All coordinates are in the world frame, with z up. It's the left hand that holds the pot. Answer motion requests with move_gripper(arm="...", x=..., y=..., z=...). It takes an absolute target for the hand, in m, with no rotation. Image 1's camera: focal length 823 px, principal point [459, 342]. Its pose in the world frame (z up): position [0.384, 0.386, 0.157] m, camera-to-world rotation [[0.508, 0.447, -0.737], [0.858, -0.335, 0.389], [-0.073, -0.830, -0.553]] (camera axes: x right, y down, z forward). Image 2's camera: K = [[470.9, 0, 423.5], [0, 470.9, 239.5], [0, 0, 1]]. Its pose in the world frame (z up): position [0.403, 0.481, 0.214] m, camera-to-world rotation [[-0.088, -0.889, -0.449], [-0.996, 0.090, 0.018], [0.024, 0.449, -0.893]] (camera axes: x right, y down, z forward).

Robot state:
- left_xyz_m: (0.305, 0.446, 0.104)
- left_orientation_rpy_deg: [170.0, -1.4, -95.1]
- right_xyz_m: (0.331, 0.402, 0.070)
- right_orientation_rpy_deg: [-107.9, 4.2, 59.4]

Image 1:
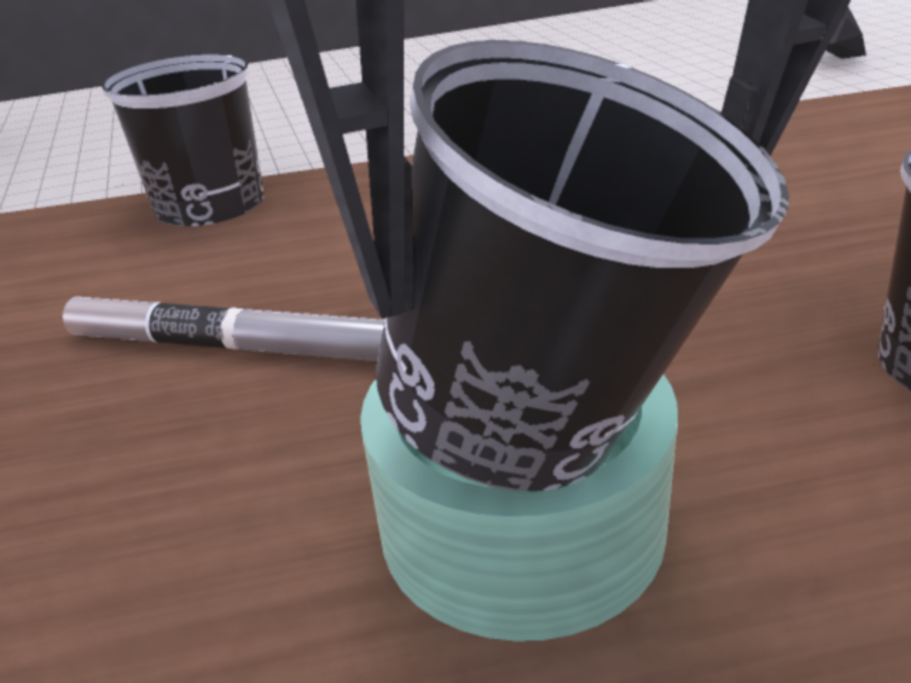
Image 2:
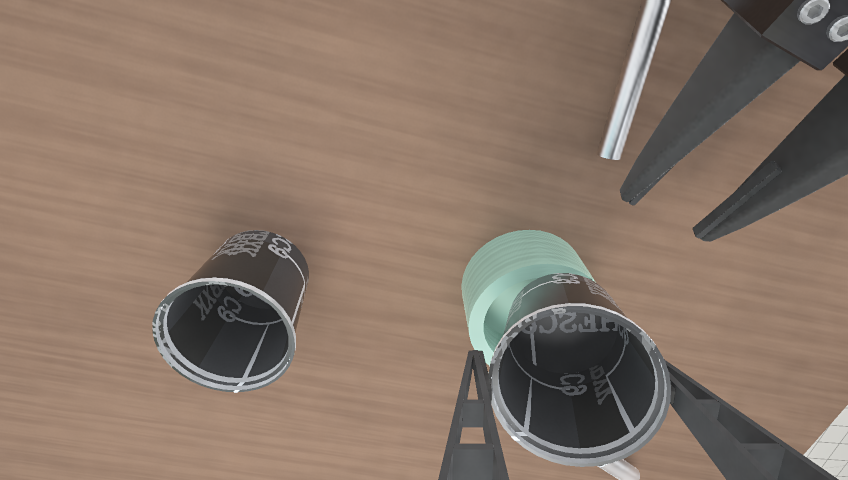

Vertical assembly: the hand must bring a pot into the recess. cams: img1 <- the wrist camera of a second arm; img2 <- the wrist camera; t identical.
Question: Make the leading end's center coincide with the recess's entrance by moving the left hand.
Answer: move_gripper(arm="left", x=0.299, y=0.453, z=0.095)
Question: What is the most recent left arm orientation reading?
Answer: [170.0, -1.4, -95.1]
